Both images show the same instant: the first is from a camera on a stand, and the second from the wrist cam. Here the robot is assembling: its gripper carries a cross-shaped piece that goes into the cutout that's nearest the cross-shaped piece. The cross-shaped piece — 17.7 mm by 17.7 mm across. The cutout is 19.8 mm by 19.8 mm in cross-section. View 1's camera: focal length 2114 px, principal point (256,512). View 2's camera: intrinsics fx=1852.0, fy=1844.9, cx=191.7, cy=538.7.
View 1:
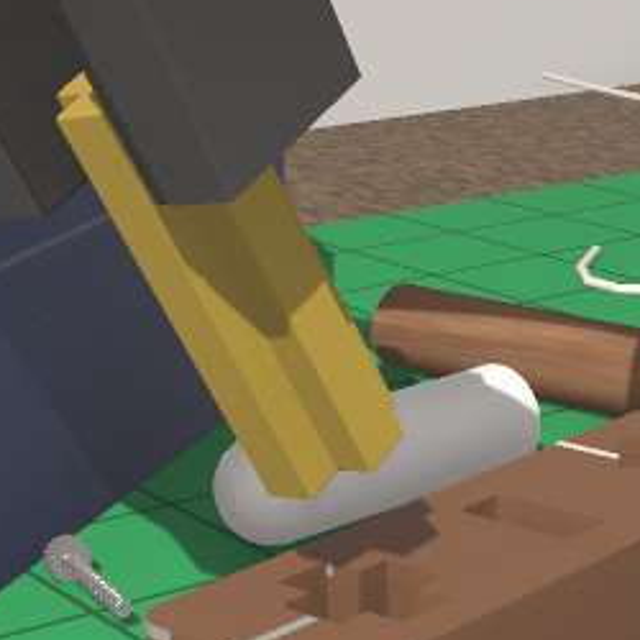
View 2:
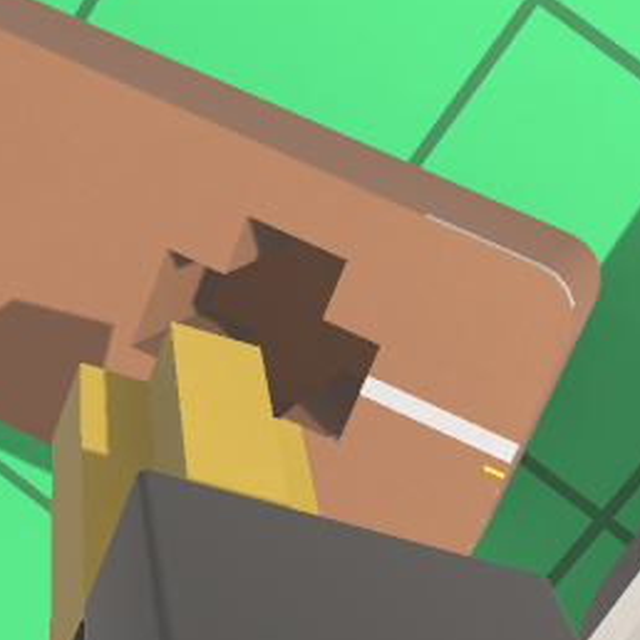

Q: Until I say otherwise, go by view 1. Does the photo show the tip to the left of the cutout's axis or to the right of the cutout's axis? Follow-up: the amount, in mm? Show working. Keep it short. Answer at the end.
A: Tip at (334,452), cutout at (363,590)
Gap along the axis ≈ 16.6 mm
Pushed straight in, it lands at (336,582)
Its miss has a component of 26.3 px to the left
Scale that way ≈ 8.28 px/mm
Offset = 26.3 / 8.28 = 3.2 mm
=> 3.2 mm left
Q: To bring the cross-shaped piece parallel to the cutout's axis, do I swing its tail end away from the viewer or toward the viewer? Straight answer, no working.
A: Away
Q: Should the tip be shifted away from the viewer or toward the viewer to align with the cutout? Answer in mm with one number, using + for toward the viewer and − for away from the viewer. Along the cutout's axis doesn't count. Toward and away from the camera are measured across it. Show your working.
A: View 1: tip at (334,452), cutout at (363,590)
View 2: tip at (176,429), cutout at (252,345)
Let g be the gap along the axis, d the offset away from view 1's camera, and s the offset to the right in view 1
s ≈ -3.2 mm
In view 1 it looks 16.4 mm out along the axis: 0.93 g + 0.37 d = 16.4
In view 2 it looks 8.3 mm out along the axis: 0.3 g + 0.93 d - 0.22 s = 8.3
Solving: g = 16.5 mm, d = 2.8 mm
=> 2.8
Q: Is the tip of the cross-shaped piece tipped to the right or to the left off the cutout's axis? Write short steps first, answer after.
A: Tip at (334,452)
30 mm back along its center line: (222,245)
If it were straight, that would be at (331,203)
The difference has a component of 108.1 px to the left
At about 8.83 px/mm, that's 108.1 / 8.83 = 12.2 mm
Its tail end leans asin(12.2 / 30) = 24° that way, so its tip points to the right
=> Right
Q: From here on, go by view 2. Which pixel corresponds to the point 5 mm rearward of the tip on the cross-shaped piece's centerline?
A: (179,463)
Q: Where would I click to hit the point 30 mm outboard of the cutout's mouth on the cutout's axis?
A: (140,413)
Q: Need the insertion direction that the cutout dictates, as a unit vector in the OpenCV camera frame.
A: [0.29, -0.25, 0.92]
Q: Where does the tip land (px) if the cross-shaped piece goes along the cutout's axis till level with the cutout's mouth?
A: (234,390)
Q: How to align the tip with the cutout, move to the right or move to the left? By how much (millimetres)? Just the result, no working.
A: 1.6 mm right
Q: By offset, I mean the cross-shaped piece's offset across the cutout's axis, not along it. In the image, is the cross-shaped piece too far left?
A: Yes
